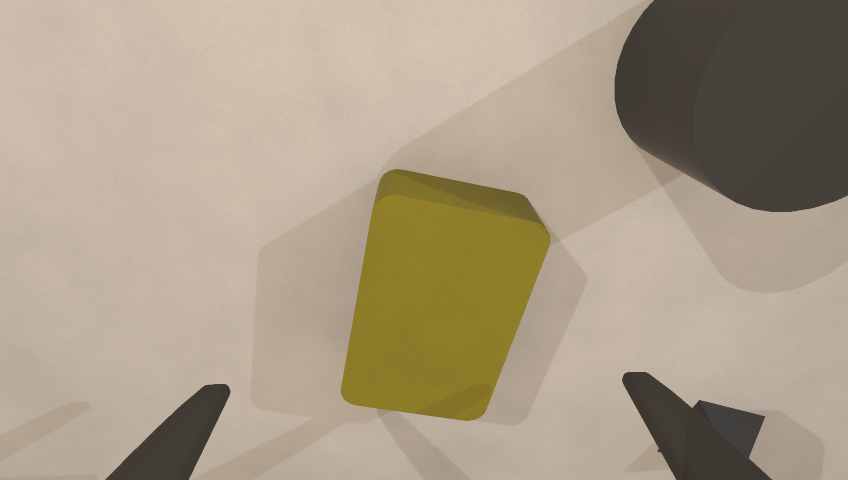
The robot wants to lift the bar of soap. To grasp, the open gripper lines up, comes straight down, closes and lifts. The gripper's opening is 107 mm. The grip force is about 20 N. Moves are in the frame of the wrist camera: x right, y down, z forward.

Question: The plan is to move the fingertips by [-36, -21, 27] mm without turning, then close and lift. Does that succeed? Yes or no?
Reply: No

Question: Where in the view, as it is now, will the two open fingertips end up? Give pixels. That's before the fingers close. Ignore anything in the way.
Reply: [157, 299] and [477, 290]

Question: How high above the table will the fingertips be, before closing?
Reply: 9 mm

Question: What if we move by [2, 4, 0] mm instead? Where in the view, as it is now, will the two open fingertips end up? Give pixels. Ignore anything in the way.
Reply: [237, 402] and [629, 391]
